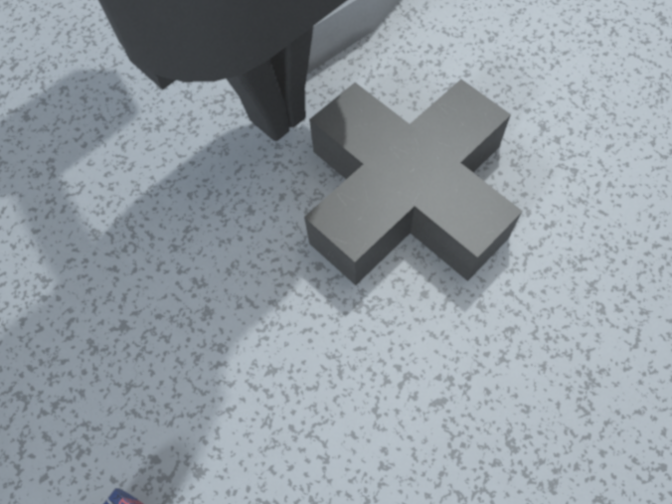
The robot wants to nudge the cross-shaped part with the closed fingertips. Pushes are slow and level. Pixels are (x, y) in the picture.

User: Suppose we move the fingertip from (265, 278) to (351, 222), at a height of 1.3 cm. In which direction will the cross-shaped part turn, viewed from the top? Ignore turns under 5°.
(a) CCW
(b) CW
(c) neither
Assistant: c
